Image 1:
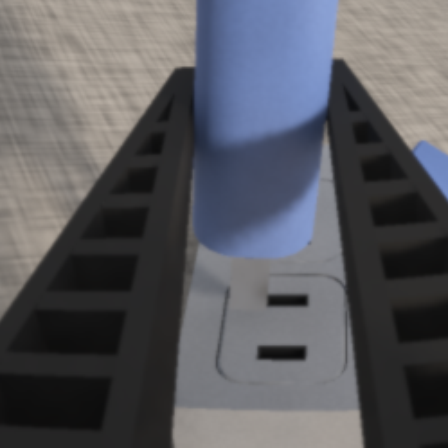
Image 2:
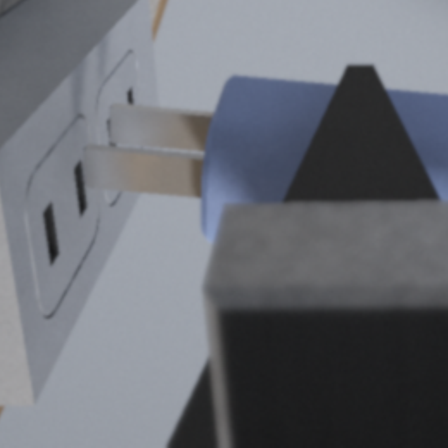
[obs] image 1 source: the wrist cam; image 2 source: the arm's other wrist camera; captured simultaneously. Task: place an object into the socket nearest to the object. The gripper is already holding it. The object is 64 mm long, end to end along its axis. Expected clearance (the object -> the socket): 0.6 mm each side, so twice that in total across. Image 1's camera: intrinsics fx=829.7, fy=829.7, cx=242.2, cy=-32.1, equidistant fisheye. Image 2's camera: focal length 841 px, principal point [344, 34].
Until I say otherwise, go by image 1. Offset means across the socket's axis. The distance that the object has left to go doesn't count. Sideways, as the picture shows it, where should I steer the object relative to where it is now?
Further right
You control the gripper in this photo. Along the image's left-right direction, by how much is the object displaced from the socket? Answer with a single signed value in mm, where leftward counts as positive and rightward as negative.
+5.6 mm
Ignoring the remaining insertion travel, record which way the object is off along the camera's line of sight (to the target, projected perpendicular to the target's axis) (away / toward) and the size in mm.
Away, 8.6 mm
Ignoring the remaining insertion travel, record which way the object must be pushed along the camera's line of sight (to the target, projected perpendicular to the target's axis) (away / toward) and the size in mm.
Toward, 8.6 mm
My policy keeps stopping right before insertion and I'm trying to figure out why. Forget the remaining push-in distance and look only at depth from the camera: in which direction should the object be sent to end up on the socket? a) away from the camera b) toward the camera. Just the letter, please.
b
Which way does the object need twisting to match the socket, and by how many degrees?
Clockwise, 4°
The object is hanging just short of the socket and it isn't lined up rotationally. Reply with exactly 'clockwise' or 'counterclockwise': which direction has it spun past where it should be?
counterclockwise
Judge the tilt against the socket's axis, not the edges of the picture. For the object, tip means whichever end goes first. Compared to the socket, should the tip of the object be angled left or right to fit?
Right.
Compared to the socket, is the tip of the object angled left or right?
Left.
